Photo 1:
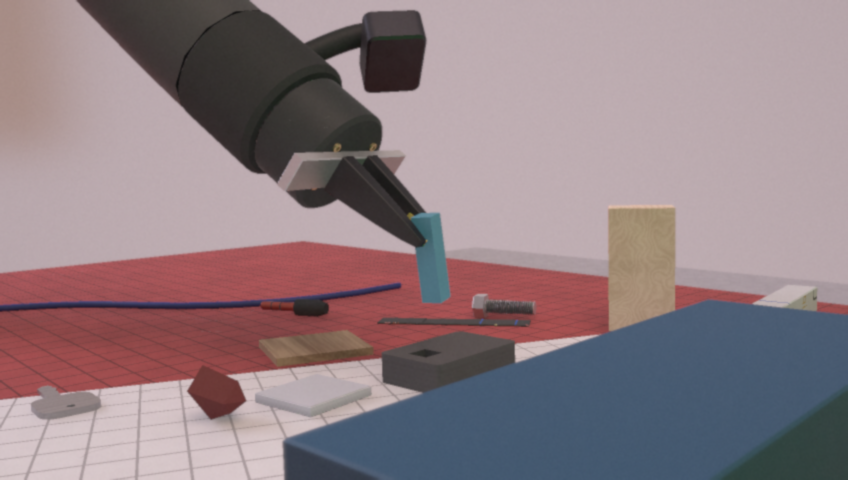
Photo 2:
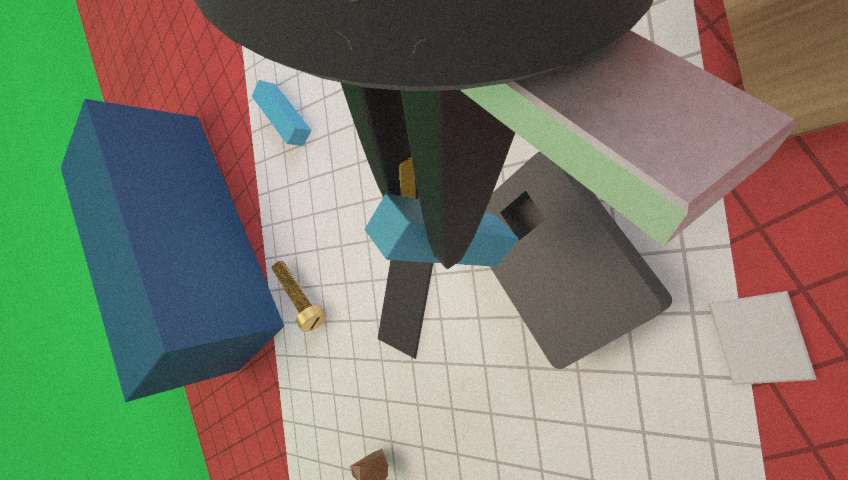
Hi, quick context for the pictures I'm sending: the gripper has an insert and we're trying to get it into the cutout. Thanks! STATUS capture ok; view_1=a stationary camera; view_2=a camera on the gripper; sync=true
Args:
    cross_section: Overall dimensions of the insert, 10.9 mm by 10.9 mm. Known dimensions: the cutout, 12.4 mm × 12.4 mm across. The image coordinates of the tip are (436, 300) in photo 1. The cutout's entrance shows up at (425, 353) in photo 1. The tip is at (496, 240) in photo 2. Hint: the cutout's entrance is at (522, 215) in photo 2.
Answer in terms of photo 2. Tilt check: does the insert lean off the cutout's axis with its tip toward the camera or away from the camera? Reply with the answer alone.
Toward
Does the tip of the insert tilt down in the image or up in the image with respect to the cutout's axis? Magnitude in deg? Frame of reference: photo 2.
Down, 7°
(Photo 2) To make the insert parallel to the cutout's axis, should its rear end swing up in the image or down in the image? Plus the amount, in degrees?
Down, 7°
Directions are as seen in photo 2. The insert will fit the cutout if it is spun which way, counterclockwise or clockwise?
clockwise
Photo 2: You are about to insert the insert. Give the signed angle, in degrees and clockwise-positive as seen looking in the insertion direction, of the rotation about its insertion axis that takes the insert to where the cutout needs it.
+15°
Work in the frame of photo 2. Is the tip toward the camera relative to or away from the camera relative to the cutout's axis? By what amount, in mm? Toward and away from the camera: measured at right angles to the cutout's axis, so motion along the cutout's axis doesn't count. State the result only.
Toward, 4.4 mm
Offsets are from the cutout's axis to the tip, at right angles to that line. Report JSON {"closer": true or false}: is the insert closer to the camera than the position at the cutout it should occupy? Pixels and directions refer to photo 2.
{"closer": true}
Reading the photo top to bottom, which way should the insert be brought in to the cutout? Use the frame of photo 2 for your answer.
Toward the top
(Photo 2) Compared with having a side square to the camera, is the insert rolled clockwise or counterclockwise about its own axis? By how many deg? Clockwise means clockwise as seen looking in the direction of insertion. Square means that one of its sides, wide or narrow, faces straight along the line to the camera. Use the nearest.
Clockwise, 34°
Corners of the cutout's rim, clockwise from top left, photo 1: (408, 353), (424, 349), (442, 352), (426, 357)
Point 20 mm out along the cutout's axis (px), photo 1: (424, 314)
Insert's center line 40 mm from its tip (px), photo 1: (426, 224)
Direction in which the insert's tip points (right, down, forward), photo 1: [0.13, 0.97, 0.21]
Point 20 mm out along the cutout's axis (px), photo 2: (492, 216)
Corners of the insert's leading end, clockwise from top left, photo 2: (495, 215), (519, 238), (497, 266), (475, 243)
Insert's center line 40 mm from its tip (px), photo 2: (400, 227)
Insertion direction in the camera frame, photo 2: [0.62, -0.04, 0.78]
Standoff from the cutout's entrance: 26.1 mm
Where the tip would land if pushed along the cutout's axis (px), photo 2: (535, 237)
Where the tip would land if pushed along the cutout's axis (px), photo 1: (437, 349)
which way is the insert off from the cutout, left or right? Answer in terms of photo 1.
right
